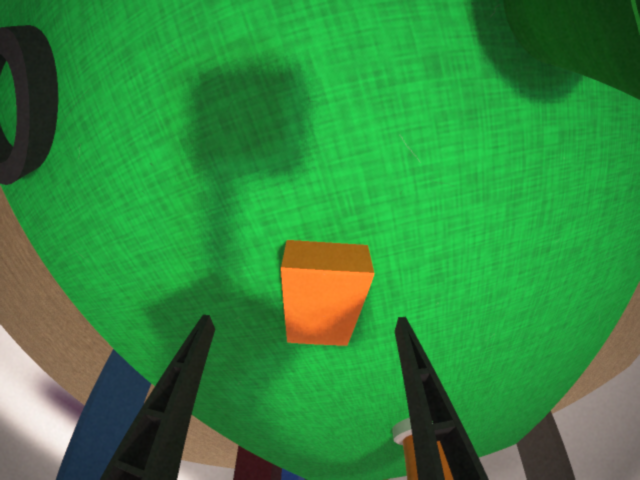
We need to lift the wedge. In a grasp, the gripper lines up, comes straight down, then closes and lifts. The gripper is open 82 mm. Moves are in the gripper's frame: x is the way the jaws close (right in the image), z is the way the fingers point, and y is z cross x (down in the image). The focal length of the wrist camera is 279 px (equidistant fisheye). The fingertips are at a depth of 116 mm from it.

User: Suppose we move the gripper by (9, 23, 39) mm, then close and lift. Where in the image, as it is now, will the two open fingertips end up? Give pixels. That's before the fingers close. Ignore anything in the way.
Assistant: (254, 299) and (392, 298)

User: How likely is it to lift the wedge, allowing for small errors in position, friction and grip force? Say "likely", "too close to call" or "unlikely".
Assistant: likely
